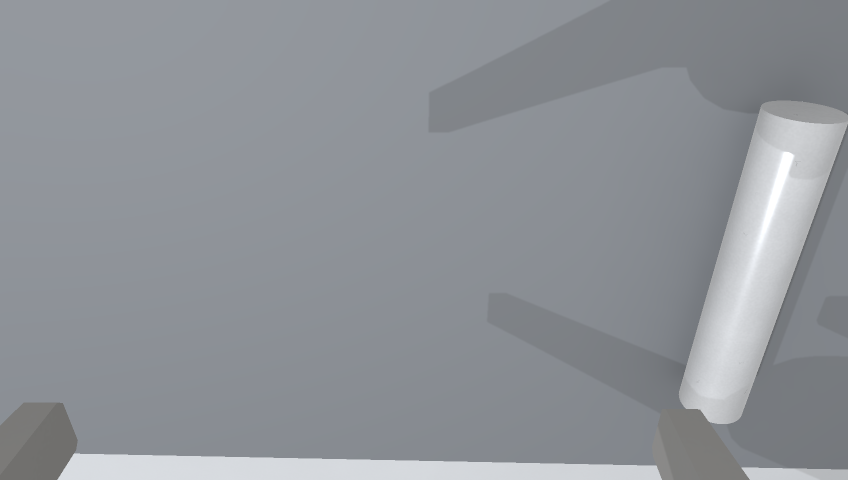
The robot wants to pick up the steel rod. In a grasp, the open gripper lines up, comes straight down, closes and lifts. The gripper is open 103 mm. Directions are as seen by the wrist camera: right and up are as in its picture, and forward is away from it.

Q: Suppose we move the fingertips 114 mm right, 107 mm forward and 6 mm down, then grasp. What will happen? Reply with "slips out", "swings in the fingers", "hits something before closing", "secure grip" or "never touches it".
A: secure grip
